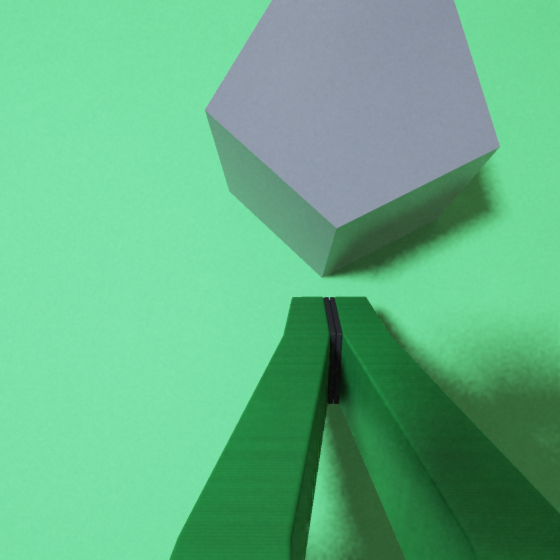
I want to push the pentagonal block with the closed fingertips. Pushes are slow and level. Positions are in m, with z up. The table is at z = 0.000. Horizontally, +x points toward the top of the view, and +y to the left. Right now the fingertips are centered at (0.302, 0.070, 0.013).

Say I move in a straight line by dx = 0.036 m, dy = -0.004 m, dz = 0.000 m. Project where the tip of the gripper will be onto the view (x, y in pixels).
(338, 198)

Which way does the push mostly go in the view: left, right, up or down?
up

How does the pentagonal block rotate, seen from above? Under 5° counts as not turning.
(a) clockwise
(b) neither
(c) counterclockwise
b

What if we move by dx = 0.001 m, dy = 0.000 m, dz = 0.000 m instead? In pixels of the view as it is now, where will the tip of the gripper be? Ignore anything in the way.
(327, 324)
